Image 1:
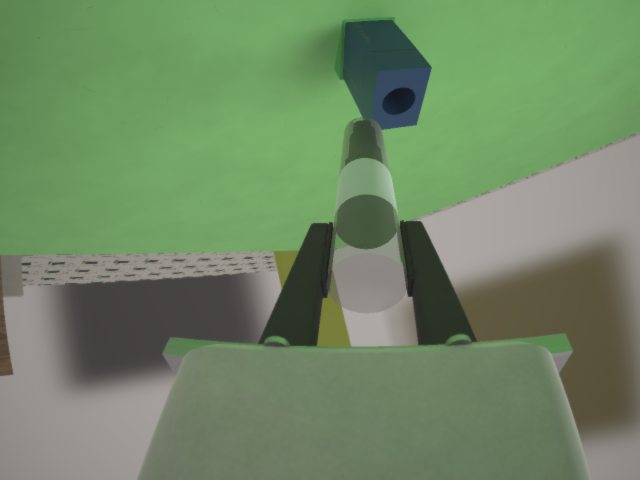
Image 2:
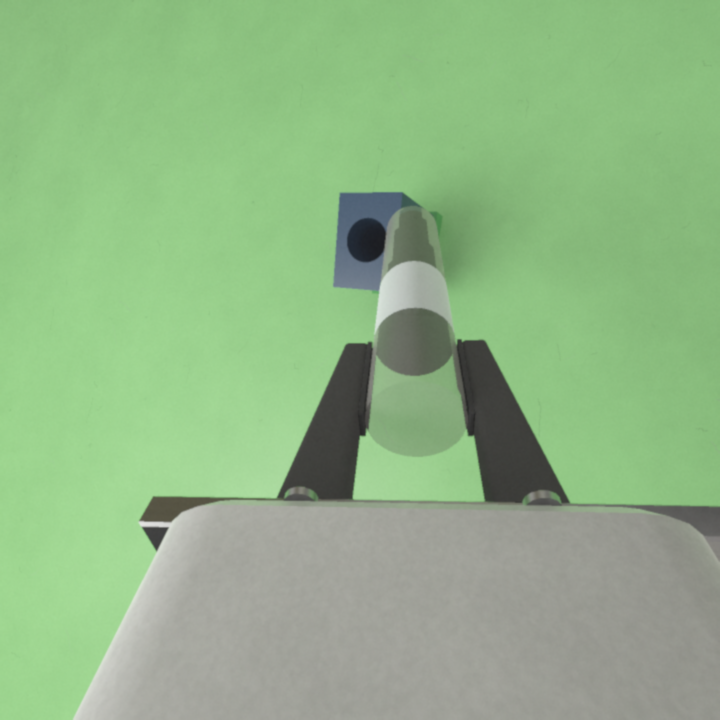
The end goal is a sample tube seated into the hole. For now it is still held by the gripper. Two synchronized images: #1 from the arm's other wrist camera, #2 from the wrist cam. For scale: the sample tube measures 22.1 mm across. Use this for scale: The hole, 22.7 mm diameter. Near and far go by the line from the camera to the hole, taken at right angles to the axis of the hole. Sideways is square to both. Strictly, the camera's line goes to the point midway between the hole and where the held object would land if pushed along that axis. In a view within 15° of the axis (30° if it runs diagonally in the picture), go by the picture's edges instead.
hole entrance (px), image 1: (399, 101)
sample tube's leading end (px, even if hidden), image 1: (363, 134)
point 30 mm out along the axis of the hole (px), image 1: (418, 134)
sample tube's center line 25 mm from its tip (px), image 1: (364, 150)
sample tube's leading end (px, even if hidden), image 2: (411, 230)
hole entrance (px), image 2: (366, 240)
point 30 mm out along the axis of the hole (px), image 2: (341, 231)
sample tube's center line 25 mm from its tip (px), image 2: (412, 251)
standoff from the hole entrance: 22 mm
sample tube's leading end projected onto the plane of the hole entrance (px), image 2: (424, 237)
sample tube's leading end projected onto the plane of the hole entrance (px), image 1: (351, 110)
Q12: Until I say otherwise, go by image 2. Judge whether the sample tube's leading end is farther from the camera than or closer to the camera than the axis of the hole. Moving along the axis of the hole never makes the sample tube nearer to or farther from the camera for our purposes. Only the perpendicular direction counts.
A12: closer
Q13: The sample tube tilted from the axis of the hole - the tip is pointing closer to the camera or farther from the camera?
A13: farther
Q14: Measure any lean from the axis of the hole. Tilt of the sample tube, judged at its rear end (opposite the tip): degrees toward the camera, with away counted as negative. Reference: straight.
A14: 27°
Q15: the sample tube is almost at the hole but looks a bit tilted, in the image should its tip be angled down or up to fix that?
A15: its tip should be angled down.
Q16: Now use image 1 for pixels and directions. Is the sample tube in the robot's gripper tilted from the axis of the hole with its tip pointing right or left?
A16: right
